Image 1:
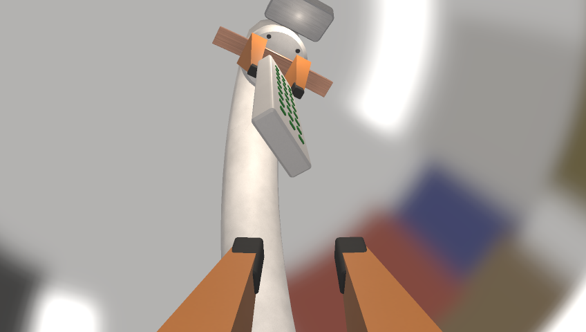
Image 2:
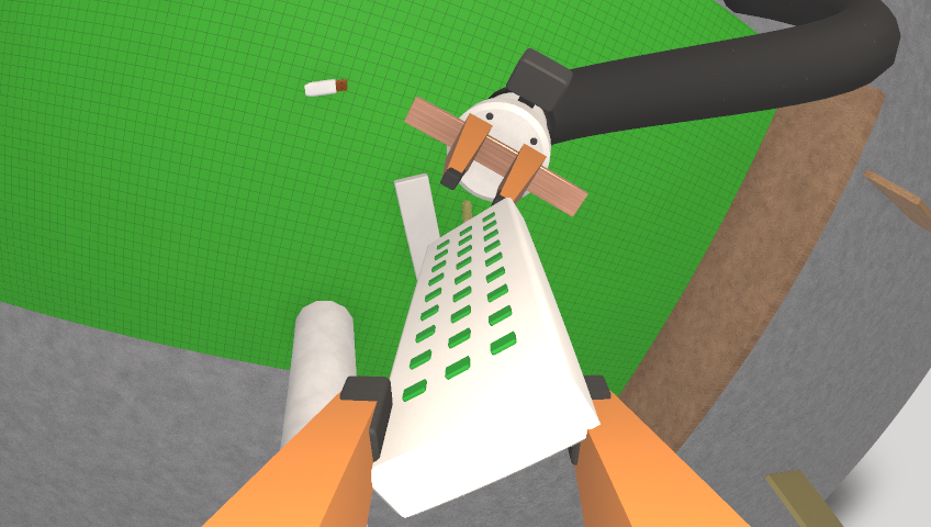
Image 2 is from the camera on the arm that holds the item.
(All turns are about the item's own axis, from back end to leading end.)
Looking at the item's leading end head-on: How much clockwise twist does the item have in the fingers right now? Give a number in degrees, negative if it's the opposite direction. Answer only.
32
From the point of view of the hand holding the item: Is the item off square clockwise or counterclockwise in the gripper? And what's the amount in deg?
32 degrees counterclockwise
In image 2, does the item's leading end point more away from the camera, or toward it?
Away
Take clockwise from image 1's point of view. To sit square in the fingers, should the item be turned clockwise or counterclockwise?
Counterclockwise
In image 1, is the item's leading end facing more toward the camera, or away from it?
Toward
